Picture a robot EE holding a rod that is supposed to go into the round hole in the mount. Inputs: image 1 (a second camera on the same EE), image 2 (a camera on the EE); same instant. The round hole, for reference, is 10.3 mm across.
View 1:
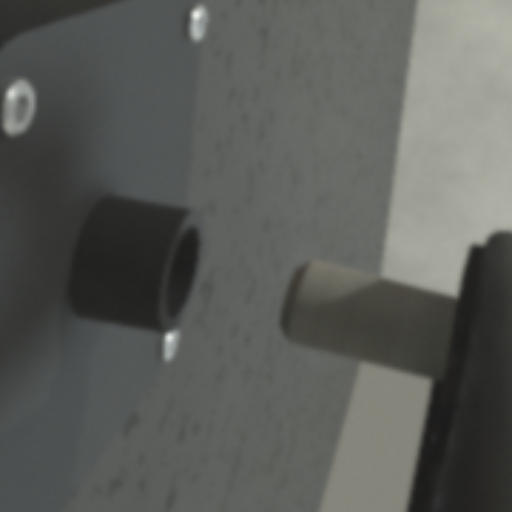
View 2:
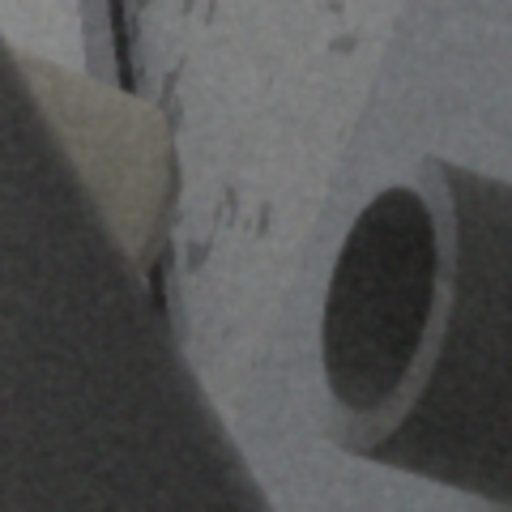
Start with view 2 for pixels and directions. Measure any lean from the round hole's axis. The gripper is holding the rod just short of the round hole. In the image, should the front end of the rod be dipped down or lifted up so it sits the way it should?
up
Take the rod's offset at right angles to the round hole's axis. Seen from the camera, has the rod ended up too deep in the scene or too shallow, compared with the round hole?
Too shallow
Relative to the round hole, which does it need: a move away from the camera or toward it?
away
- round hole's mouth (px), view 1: [183, 271]
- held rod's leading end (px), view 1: [288, 297]
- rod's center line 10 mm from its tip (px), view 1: [378, 320]
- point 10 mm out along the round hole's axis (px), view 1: [274, 288]
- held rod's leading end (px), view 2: [144, 215]
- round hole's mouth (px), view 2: [377, 297]
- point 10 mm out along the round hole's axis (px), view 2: [173, 227]
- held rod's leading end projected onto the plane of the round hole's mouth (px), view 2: [387, 298]
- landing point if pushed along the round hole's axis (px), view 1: [180, 277]
